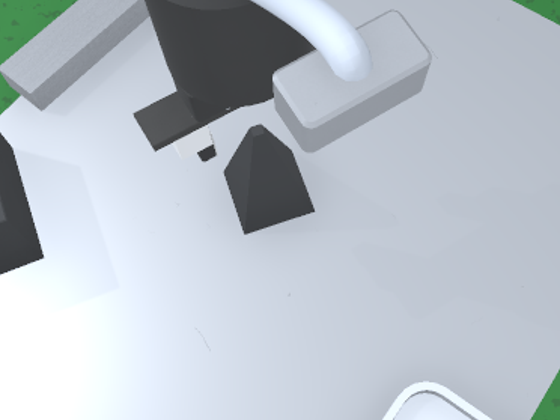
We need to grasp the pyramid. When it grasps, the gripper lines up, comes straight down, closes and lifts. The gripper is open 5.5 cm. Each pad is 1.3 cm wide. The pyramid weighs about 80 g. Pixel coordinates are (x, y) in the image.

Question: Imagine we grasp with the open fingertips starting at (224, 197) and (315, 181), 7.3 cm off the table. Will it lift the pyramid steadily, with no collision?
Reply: No
